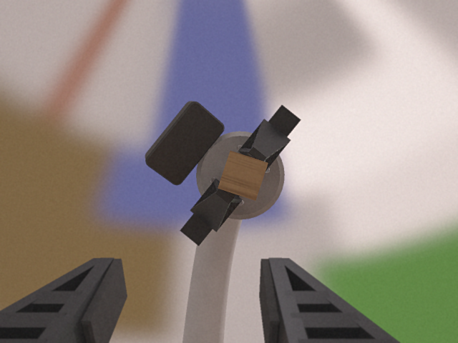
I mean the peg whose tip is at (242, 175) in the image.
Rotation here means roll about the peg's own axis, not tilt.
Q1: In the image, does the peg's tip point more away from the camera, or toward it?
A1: toward
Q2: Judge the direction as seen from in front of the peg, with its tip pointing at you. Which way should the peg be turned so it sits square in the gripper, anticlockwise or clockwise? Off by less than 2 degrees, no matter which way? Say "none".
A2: clockwise
